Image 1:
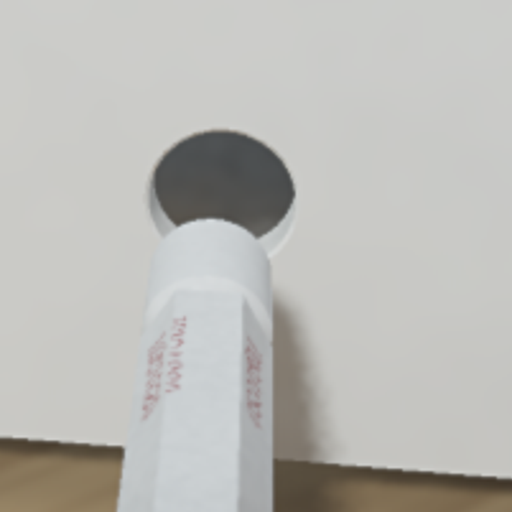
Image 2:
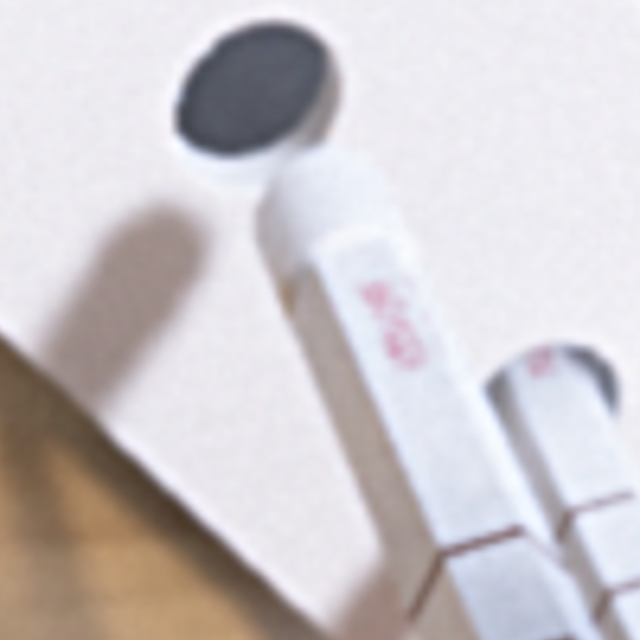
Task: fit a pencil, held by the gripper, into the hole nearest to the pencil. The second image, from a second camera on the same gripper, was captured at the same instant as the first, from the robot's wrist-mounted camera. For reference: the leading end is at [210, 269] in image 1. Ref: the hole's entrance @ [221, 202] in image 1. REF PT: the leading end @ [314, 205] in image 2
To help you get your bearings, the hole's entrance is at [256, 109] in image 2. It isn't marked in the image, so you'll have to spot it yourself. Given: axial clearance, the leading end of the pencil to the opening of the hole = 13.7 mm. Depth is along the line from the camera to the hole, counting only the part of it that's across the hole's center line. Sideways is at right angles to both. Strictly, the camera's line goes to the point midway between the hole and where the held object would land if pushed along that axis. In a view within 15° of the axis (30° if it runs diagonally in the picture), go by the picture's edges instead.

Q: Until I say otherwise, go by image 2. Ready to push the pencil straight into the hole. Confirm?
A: Yes. It's lined up and straight, so guide it straight in.
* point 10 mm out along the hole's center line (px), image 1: [213, 259]
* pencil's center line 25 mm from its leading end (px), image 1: [198, 466]
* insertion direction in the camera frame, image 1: [0.07, -0.41, 0.91]
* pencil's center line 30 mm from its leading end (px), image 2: [445, 499]
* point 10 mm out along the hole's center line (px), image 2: [288, 186]
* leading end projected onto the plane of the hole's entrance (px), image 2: [269, 97]
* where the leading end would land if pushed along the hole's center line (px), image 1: [222, 189]
